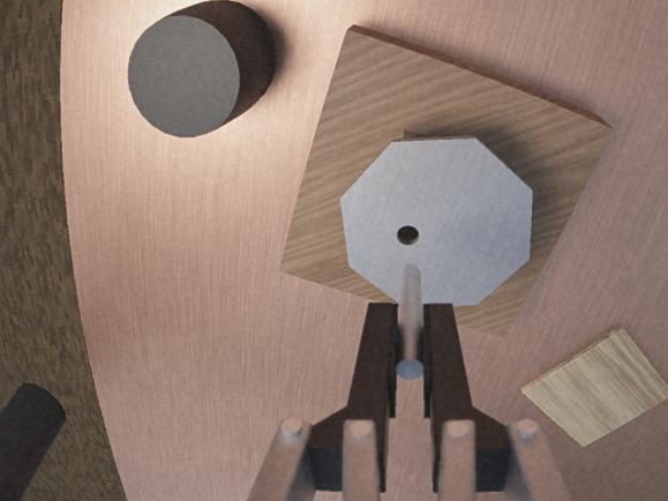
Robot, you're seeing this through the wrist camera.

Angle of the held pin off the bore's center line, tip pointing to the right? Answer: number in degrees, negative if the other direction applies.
-1
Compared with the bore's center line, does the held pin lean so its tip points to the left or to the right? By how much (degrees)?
Left, 1°
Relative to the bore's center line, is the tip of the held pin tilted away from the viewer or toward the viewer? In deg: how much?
Away, 4°
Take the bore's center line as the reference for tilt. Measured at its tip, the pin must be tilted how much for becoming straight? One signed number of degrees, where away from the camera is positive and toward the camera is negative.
-4°
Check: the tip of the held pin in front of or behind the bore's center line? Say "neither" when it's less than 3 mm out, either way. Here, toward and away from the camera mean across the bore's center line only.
neither
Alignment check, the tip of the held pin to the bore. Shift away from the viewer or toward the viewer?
Away
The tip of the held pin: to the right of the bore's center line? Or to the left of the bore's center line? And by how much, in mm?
Right, 1.8 mm
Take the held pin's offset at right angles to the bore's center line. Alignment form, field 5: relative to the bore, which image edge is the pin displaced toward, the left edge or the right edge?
Right edge
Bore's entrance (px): (408, 235)
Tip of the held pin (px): (410, 269)
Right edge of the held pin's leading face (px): (417, 269)
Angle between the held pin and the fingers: 0°
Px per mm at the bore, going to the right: 2.4
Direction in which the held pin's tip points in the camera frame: [0.00, -0.43, 0.90]
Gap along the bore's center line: 29.6 mm
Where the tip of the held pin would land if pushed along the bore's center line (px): (412, 231)
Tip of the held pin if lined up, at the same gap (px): (405, 273)
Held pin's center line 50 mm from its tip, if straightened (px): (406, 360)
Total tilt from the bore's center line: 4°
